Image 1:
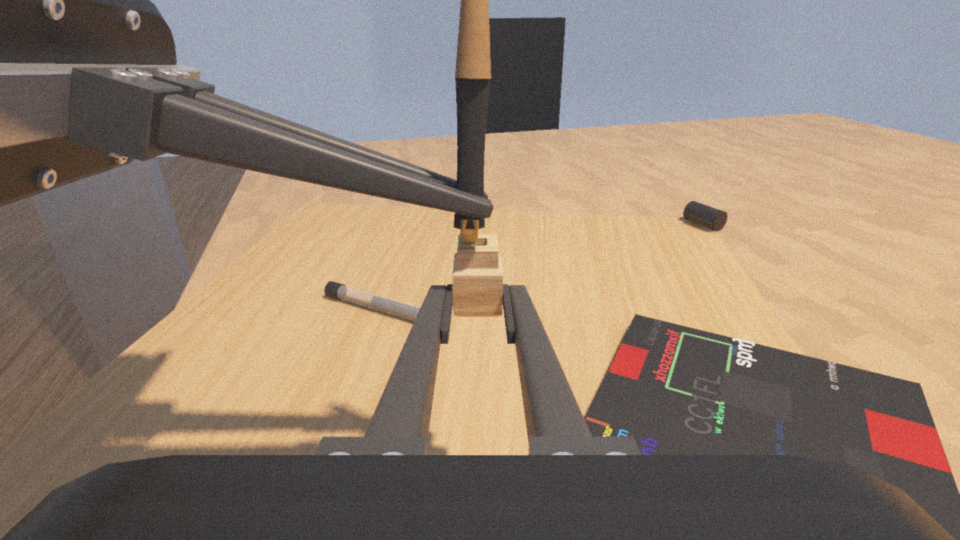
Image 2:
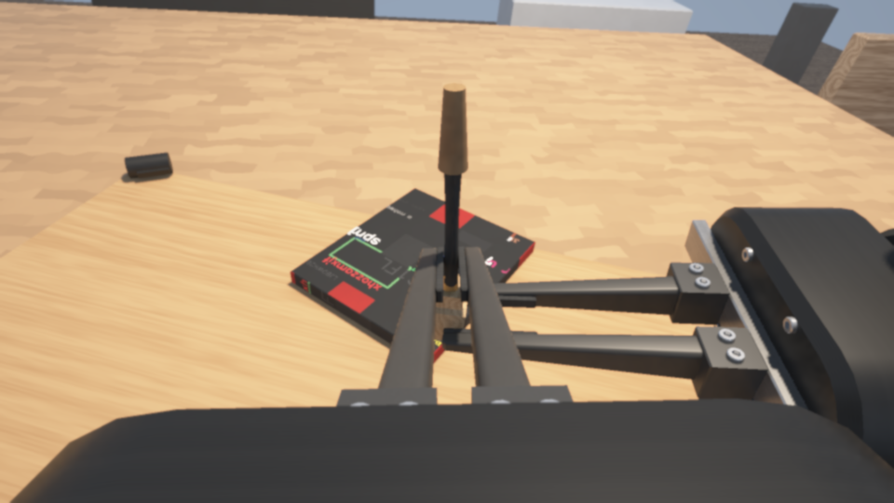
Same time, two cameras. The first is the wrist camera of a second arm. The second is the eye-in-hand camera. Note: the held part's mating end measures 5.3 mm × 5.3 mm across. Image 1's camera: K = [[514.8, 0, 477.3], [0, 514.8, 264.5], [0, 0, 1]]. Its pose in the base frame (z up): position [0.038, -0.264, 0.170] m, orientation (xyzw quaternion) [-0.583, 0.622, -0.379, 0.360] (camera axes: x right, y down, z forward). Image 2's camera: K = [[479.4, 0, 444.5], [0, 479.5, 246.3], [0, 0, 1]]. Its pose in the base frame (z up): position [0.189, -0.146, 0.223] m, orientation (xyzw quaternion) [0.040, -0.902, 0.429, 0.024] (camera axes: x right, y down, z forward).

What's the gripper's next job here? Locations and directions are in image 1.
Tilt the held part's tail end 4° toward the camera, pivoting on its tip. Roll it 7° clockwise, as seen from its tail end. Move the held part 3 mm right and 1 mm away from the camera. Then guide it straight in.

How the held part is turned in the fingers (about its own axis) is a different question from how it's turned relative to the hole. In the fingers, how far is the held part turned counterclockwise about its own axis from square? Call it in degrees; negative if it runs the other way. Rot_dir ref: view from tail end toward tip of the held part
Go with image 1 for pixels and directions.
0
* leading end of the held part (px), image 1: [468, 242]
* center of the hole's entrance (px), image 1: [477, 241]
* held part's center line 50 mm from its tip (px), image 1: [472, 71]
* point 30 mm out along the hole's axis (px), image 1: [477, 146]
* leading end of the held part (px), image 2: [450, 289]
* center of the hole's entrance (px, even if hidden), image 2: [448, 283]
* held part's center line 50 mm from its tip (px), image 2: [453, 162]
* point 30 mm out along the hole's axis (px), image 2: [455, 216]
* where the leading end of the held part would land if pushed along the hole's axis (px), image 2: [450, 289]
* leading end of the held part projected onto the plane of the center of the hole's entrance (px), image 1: [468, 243]

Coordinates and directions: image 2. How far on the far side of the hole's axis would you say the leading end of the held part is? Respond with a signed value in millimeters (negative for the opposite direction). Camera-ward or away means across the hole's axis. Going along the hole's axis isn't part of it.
-3
